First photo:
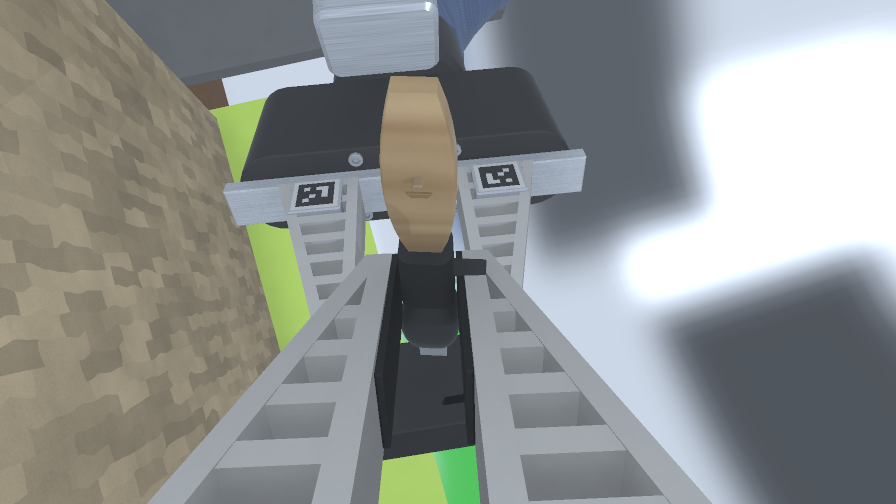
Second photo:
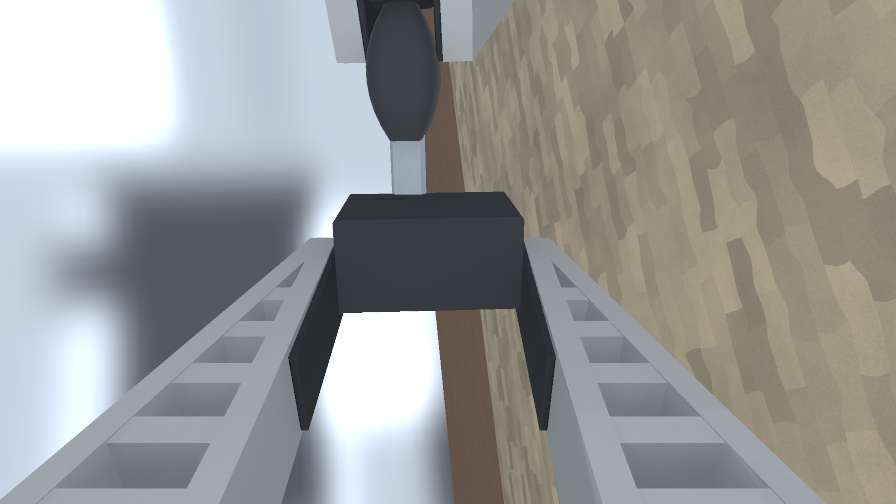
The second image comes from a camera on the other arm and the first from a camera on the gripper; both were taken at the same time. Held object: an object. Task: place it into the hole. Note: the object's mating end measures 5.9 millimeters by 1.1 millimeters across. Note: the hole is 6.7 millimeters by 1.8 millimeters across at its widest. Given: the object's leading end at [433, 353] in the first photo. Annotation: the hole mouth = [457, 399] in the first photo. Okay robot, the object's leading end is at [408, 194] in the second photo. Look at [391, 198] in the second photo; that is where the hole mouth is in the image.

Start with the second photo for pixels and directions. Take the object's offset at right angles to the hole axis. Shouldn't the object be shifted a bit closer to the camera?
No

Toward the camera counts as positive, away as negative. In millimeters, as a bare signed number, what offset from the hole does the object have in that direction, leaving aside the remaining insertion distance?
10.3

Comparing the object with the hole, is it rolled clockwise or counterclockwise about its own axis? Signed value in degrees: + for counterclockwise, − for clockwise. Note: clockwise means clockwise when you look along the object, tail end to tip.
-11.5

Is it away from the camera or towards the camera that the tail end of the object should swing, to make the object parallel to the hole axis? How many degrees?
4.5 degrees towards

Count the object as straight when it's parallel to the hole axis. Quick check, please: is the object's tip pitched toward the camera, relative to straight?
Yes

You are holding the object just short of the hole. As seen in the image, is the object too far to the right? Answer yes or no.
Yes

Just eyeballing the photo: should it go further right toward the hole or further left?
It should go further left.

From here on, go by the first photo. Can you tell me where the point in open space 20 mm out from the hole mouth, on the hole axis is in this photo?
[455, 357]

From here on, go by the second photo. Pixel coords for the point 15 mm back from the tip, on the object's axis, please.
[405, 101]

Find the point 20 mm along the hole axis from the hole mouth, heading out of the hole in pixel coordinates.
[386, 87]

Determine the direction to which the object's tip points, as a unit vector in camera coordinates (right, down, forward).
[0.02, 0.97, 0.23]

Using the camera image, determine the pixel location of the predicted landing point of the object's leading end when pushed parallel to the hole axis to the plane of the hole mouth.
[409, 211]

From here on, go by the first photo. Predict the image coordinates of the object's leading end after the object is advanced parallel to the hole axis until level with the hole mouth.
[434, 359]

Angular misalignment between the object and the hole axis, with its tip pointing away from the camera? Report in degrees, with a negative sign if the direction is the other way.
4.4

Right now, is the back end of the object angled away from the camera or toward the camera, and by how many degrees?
Toward the camera, 4.4 degrees

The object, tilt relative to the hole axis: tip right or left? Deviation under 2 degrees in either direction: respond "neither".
neither

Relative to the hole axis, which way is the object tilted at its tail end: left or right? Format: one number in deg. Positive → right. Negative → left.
0.7
